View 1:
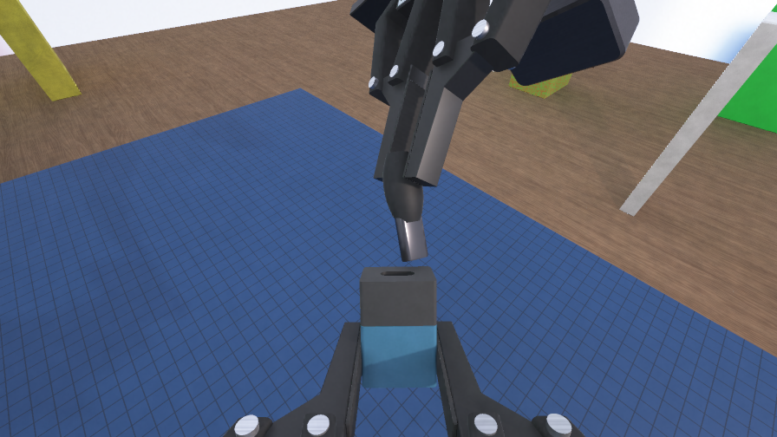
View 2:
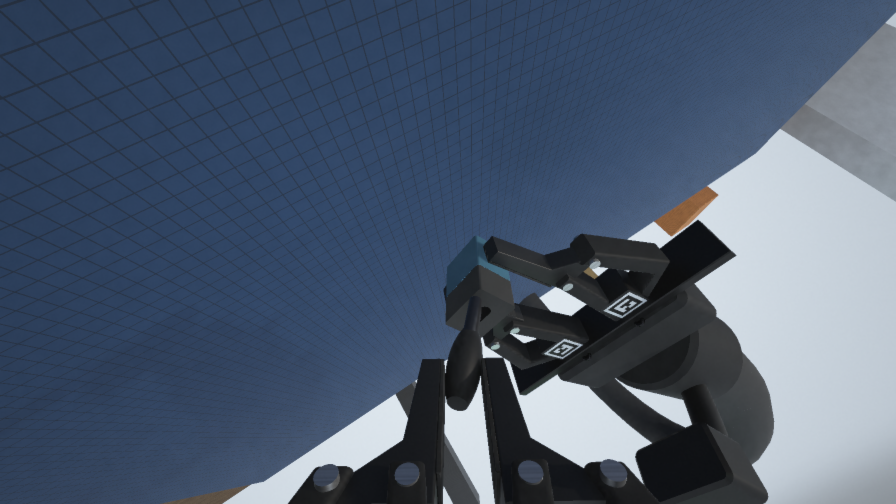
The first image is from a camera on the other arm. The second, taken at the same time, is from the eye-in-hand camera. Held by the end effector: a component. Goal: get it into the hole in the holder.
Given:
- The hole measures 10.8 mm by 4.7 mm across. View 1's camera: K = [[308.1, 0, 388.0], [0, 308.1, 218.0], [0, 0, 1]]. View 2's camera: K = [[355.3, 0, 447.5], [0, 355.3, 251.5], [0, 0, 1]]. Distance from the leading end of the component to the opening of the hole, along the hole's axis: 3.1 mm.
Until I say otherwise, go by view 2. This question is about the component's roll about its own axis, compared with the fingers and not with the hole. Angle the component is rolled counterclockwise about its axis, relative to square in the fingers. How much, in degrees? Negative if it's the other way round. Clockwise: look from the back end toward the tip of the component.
0
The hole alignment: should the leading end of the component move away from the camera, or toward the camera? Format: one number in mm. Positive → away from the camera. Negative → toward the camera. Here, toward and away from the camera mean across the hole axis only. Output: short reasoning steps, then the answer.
View 2: tip at (475, 305), hole at (479, 315)
View 1: tip at (415, 258), hole at (397, 273)
Let g be the gap along the axis, d the offset away from view 2's camera, and s the offset to the right in view 2
s ≈ -1.1 mm
In view 2 it looks -3.6 mm out along the axis: 0.74 g + 0.67 d = -3.6
In view 1 it looks 4.8 mm out along the axis: 0.96 g - 0.18 d - 0.21 s = 4.8
Solving: g = 3.1 mm, d = -8.8 mm
Answer: 8.8
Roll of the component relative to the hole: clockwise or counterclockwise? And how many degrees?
Counterclockwise, 36°
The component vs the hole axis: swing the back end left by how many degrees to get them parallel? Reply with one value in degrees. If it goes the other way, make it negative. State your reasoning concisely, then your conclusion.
Tip at (475, 305)
30 mm back along its center line: (460, 384)
If it were straight, that would be at (480, 382)
The difference has a component of 20.0 px left
At about 3.51 px/mm, that's 20.0 / 3.51 = 5.7 mm
Its back end leans asin(5.7 / 30) = 11° that way, so its tip points right
Answer: -11
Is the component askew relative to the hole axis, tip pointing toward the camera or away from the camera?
Toward
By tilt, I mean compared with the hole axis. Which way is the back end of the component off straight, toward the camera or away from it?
Away from the camera, by 2°.
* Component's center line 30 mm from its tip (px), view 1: (400, 170)
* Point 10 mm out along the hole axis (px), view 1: (397, 242)
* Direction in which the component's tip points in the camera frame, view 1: [0.16, 0.99, -0.02]
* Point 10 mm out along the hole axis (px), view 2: (481, 337)
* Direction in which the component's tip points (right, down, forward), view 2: [0.20, -0.64, 0.74]
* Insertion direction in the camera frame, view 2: [0.01, -0.61, 0.79]
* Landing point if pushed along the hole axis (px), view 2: (475, 299)
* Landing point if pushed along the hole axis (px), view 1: (415, 267)
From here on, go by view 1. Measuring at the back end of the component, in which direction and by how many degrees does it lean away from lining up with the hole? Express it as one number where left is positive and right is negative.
+9°
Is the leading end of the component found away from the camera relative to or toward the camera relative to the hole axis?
Away
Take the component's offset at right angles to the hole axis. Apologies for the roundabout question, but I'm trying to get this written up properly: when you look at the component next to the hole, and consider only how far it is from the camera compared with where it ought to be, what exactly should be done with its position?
Move it closer to the camera
